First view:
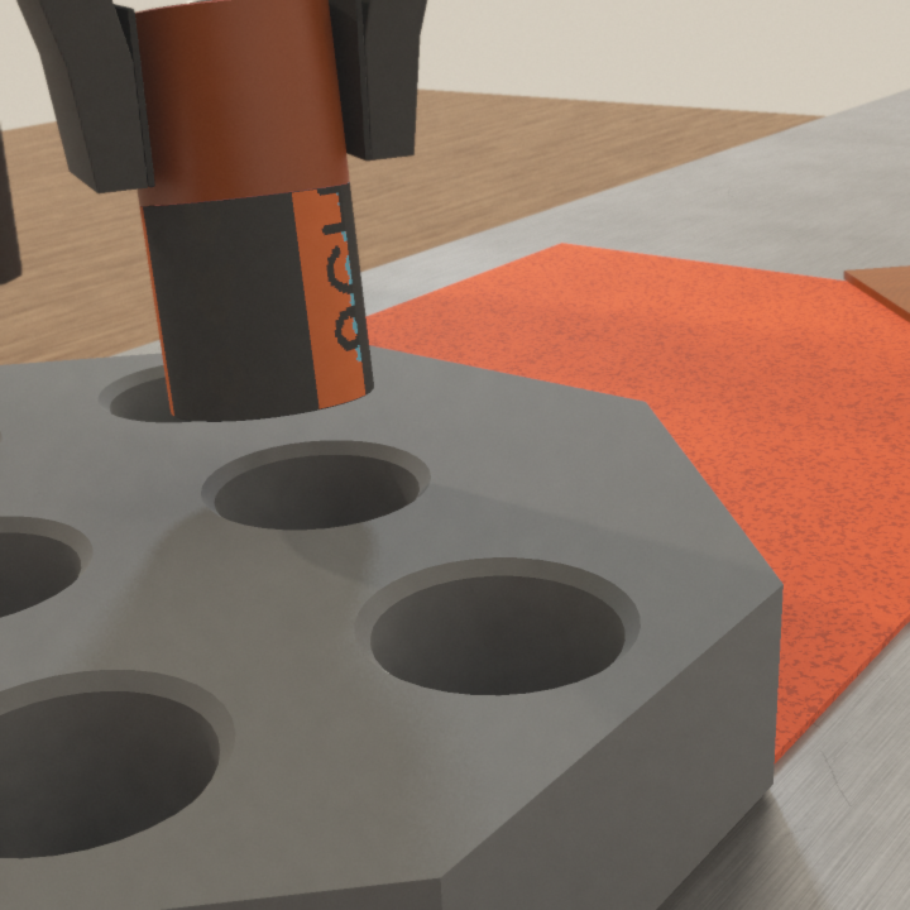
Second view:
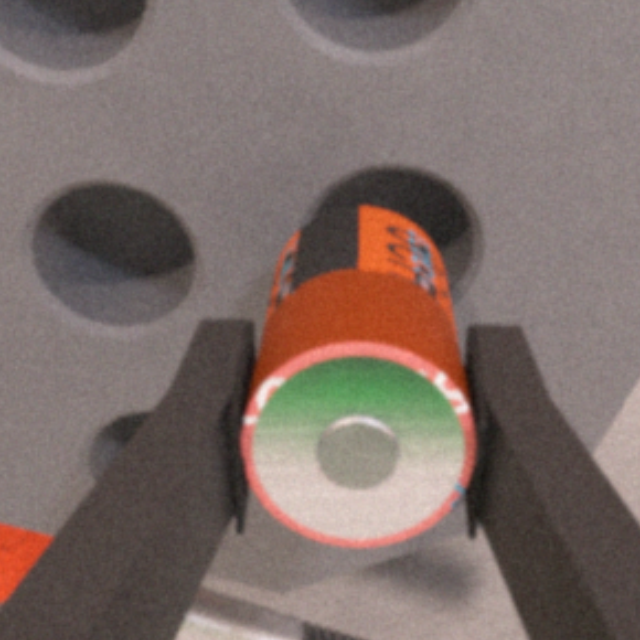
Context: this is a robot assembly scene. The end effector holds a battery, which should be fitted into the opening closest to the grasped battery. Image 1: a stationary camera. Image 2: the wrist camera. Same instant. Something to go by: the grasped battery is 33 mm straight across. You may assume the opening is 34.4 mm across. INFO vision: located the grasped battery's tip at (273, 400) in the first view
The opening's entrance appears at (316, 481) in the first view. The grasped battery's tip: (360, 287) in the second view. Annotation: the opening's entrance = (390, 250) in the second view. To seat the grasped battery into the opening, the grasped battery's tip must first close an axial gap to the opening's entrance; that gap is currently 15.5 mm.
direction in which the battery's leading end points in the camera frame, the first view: [0.10, 0.97, 0.22]
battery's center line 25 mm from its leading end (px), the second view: (359, 342)
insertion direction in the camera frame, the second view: [0.03, -0.55, 0.83]
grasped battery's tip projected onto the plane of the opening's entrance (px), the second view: (361, 248)
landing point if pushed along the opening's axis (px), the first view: (281, 488)

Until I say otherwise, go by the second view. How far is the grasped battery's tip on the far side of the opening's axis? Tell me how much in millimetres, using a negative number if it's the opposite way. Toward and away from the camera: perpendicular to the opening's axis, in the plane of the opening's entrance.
0

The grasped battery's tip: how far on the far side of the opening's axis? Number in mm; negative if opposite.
0

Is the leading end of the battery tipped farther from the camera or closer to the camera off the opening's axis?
farther

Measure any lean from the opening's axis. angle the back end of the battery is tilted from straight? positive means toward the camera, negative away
+9.5°

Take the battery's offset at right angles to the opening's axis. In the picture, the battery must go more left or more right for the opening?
More right

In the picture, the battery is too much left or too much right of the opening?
Too much left

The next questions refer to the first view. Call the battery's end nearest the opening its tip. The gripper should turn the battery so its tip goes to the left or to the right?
So the tip goes to the left.

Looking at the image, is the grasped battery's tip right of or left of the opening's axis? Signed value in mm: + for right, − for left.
-6

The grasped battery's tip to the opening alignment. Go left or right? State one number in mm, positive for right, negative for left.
6
